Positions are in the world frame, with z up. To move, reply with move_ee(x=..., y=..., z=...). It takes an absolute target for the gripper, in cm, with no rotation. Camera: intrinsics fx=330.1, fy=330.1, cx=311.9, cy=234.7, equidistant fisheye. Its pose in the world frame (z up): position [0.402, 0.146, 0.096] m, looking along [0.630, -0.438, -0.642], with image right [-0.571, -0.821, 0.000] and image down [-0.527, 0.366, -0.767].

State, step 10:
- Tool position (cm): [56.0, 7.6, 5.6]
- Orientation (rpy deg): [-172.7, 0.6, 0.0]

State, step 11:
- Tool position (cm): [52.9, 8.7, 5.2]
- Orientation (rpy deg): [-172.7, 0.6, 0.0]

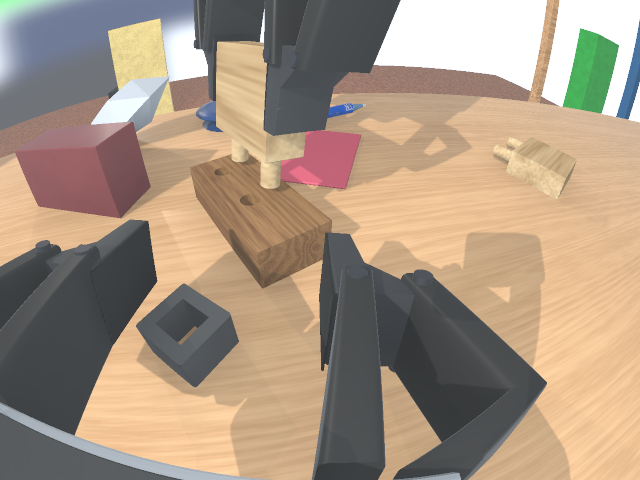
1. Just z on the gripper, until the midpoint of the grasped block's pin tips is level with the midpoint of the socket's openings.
move_ee(x=52.9, y=8.7, z=4.8)
